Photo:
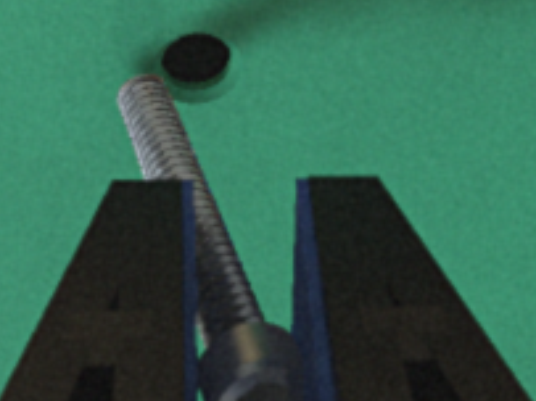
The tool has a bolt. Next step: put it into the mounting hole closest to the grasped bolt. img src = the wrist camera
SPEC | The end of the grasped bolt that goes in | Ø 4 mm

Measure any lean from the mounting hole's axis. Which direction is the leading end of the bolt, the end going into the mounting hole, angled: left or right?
left

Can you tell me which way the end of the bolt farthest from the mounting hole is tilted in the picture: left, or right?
Right

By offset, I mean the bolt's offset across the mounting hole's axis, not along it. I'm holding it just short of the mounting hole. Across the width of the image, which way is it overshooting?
To the left.

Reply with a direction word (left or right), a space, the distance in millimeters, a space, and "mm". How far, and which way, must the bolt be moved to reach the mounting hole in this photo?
right 4.4 mm
